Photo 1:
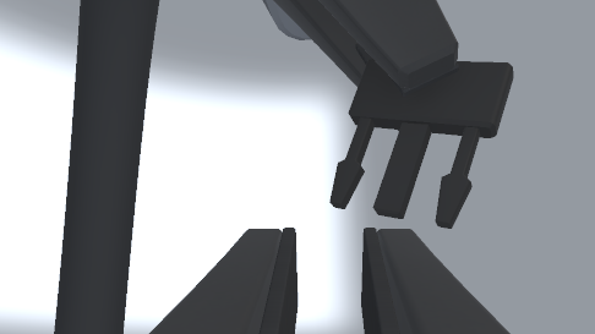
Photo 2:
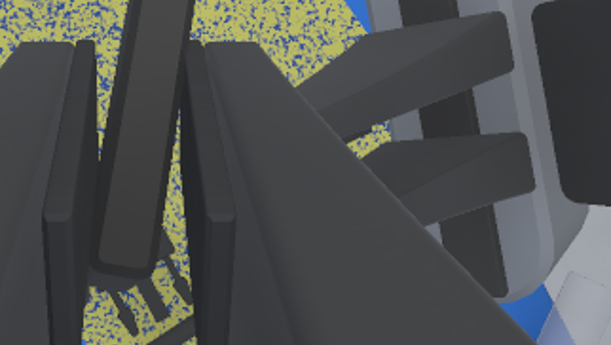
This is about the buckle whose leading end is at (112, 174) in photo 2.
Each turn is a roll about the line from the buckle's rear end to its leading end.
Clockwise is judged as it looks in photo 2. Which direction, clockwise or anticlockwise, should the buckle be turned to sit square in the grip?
anticlockwise
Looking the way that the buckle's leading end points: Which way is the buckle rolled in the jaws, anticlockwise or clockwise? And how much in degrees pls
clockwise, 9 deg
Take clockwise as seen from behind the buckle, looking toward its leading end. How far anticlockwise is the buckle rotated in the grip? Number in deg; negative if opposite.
-9
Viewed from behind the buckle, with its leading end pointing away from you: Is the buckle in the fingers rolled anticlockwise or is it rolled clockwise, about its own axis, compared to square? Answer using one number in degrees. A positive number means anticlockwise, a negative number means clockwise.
-9
